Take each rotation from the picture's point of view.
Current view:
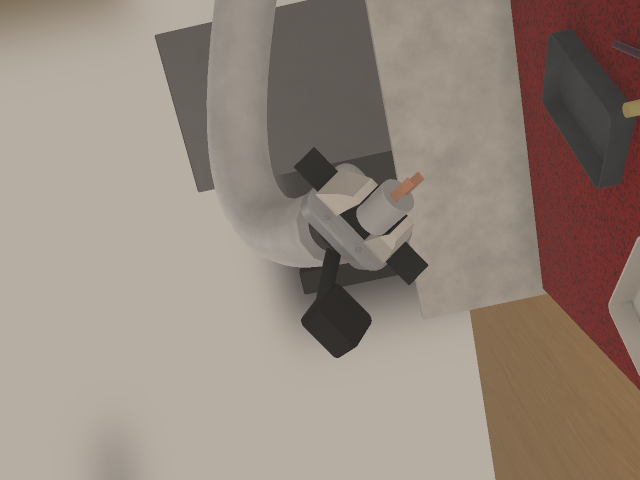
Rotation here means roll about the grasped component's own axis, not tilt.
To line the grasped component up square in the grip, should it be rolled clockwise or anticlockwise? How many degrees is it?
13° anticlockwise
